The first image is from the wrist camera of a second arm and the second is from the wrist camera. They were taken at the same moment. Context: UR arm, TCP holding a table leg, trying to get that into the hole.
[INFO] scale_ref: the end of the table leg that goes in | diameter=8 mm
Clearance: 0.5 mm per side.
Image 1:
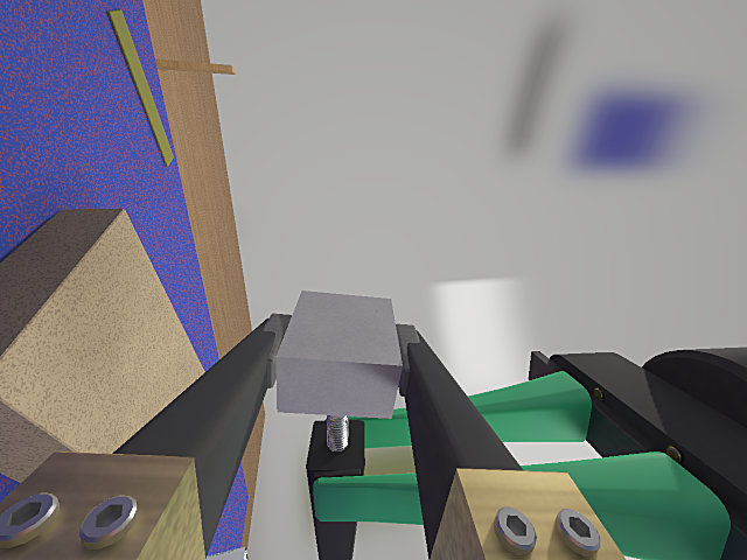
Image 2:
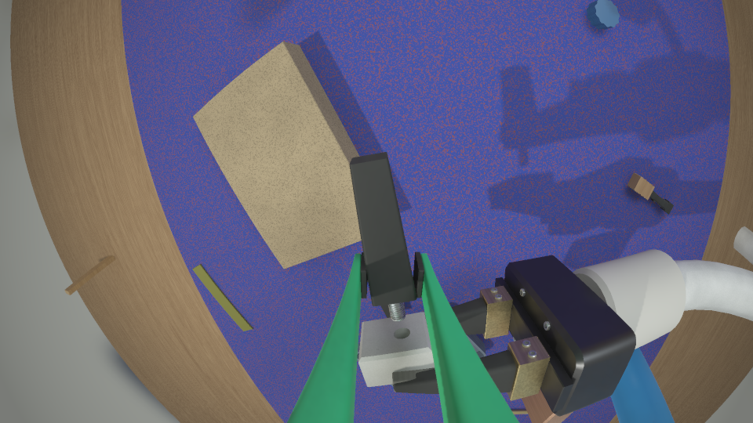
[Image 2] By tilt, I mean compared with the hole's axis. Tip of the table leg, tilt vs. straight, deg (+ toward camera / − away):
-4°
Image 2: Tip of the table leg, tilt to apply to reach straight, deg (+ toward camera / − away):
4°
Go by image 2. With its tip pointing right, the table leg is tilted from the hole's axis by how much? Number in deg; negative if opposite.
-2
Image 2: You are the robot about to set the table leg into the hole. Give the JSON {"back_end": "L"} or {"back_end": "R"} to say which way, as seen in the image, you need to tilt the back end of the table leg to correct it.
{"back_end": "L"}
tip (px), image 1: [337, 409]
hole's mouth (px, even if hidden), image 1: [340, 384]
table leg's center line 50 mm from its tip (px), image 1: [337, 498]
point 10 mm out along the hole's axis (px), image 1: [338, 406]
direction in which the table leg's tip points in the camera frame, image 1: [0.06, -0.92, -0.40]
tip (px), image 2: [398, 316]
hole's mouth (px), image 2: [401, 333]
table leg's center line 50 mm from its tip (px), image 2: [382, 228]
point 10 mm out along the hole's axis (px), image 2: [398, 319]
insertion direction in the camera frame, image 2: [0.21, 0.94, 0.28]
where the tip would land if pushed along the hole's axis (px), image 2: [402, 333]
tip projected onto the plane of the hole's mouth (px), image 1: [340, 384]
